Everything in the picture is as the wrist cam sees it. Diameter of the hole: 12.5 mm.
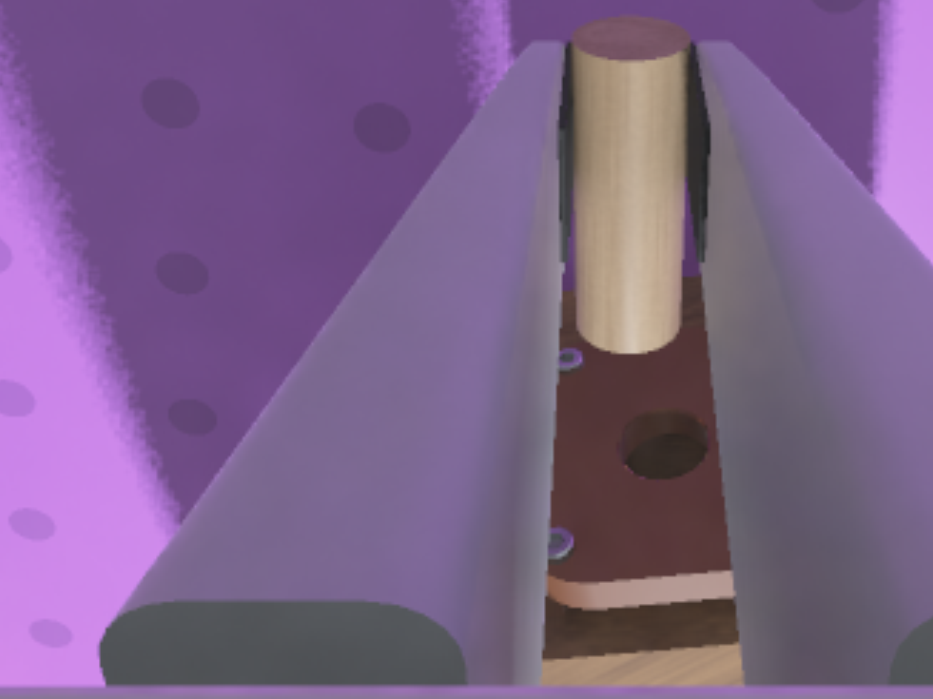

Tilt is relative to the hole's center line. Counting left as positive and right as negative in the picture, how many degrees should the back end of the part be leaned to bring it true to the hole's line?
9°
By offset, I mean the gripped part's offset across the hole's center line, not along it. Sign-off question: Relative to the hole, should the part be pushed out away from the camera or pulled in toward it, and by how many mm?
Out away from the camera, 12.5 mm
